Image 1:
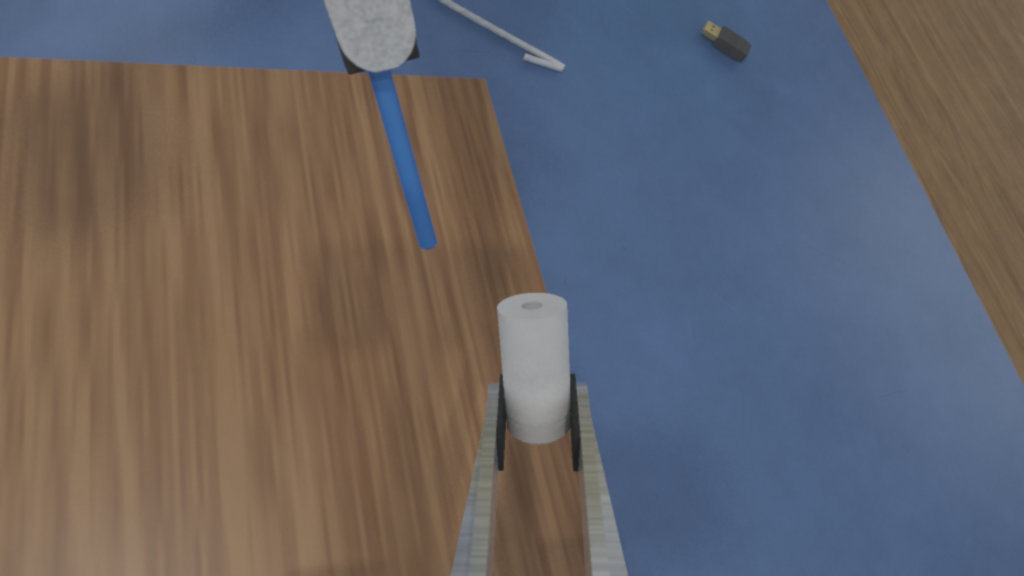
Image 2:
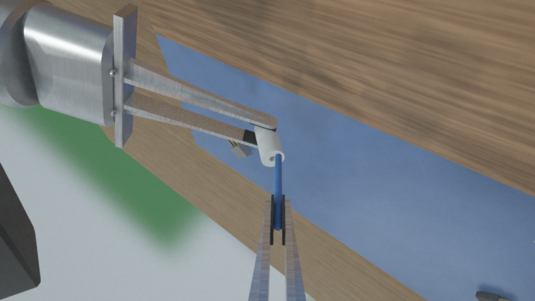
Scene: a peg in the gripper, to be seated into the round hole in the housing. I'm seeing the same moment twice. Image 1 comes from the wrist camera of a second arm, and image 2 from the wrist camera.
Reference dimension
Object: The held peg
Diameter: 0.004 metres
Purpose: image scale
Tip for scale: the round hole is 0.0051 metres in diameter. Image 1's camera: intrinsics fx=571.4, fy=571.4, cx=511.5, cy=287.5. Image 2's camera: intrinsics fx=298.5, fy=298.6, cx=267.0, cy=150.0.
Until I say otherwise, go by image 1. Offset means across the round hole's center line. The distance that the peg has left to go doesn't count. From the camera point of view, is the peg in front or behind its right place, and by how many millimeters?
In front, 5.4 mm
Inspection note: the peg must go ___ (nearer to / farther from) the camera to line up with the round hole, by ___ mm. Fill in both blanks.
Farther from, 5.4 mm
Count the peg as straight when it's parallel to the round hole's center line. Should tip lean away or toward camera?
toward
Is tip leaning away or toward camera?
away
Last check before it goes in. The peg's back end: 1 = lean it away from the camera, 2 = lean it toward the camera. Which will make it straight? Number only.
1
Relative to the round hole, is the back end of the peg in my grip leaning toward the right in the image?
No
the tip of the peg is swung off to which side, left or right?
right
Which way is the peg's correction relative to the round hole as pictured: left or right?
Right
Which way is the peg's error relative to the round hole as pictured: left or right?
Left
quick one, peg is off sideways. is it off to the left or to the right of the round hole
to the left
